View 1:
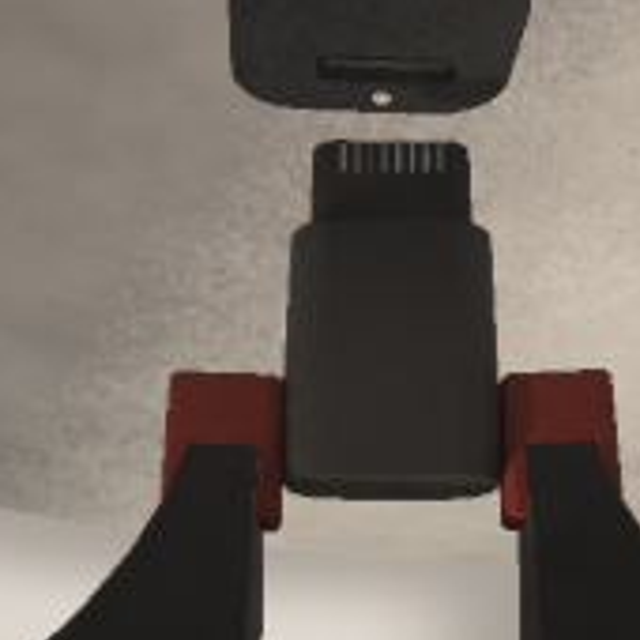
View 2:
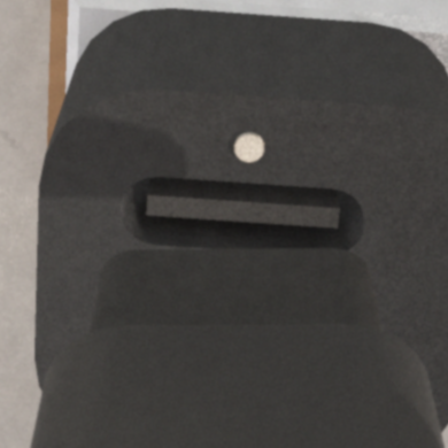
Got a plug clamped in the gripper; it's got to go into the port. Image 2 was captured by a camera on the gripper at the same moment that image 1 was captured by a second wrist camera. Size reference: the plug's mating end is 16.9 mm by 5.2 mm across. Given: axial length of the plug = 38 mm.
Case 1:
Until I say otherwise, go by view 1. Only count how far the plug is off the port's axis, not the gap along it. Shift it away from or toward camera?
Toward

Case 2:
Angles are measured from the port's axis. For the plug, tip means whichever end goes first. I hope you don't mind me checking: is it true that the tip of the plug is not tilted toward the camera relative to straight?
Yes

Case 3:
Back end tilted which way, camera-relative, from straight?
Toward the camera.

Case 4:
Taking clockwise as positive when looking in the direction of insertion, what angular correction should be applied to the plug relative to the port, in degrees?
4°

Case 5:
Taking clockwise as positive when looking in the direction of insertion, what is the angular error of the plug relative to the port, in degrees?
-4°
